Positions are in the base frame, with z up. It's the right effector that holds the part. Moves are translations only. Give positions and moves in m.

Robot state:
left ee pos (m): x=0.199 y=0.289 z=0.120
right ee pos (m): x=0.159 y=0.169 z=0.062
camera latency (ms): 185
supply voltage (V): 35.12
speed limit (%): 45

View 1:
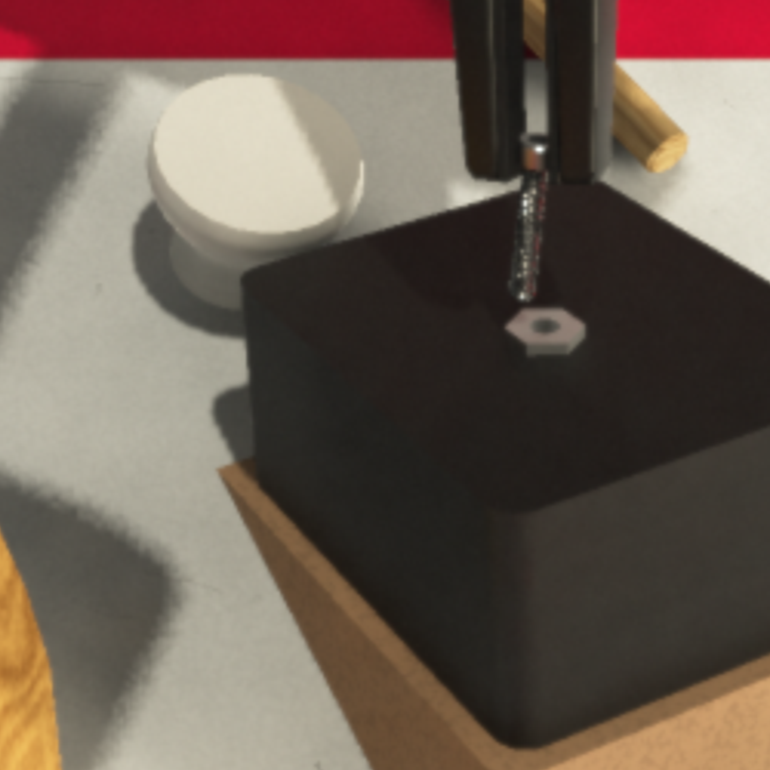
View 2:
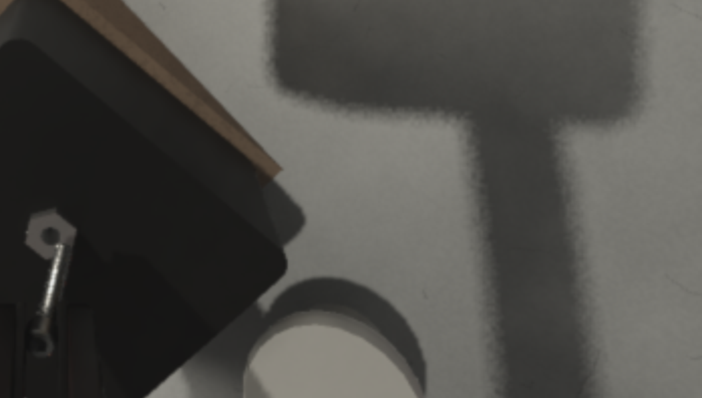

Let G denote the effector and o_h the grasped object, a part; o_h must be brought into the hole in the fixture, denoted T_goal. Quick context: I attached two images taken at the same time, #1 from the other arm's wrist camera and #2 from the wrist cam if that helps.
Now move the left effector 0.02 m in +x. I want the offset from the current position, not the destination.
x=0.020 y=0.000 z=0.000

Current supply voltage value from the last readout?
35.12 V
